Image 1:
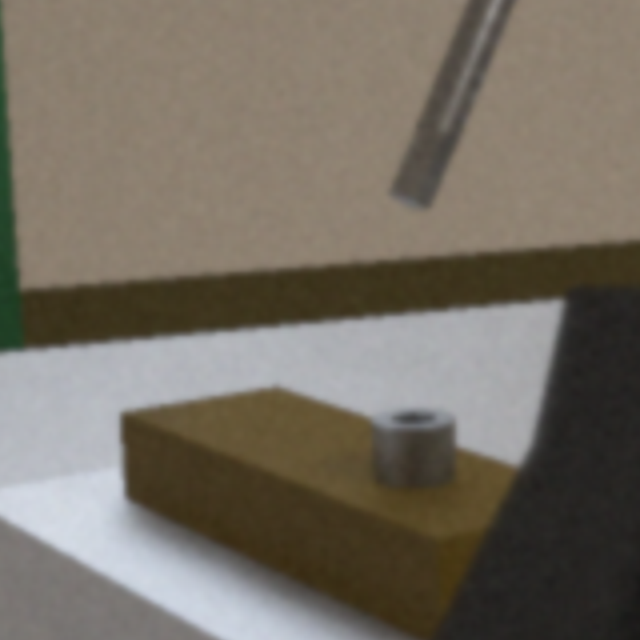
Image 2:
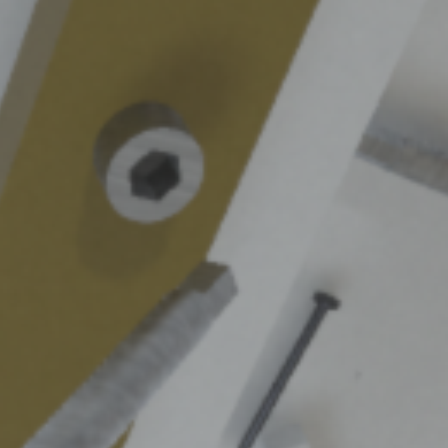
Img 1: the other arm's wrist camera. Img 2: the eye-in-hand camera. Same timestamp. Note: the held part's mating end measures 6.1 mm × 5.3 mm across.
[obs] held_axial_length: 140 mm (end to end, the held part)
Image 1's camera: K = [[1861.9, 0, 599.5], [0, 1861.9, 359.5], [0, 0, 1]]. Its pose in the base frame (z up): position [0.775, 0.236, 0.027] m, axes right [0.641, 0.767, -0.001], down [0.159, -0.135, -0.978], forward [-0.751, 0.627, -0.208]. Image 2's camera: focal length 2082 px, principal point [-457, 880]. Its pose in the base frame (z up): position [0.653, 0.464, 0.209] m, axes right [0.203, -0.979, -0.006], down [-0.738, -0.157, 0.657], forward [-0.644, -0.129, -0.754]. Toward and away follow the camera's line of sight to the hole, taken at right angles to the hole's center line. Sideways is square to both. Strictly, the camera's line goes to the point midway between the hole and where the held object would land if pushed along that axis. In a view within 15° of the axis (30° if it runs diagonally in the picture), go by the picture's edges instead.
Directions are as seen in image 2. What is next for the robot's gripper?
Swing the held part's tail end 23° right and 21° away from the camera, pivoting on its tip. Turn it 12° clockwise, as seen from its tail end. Then slide it straight in.
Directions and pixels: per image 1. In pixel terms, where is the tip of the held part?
[408, 202]
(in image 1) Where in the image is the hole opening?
[413, 418]
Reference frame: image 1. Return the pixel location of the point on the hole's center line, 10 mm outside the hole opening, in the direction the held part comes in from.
[411, 346]
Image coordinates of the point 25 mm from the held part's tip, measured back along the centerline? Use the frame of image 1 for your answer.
[477, 36]
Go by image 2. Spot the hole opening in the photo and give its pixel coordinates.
[154, 175]
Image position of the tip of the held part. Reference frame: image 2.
[212, 285]
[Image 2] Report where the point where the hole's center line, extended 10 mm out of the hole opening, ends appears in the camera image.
[173, 210]
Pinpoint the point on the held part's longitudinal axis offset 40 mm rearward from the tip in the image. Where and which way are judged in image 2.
[87, 424]
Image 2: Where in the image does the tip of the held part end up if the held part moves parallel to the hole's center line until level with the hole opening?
[153, 176]
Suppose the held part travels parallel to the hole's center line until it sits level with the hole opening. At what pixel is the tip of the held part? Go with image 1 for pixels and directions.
[413, 418]
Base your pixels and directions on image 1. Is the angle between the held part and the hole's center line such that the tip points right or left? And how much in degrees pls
left, 23°
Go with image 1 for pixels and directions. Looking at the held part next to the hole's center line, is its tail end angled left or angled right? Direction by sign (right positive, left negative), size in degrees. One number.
23
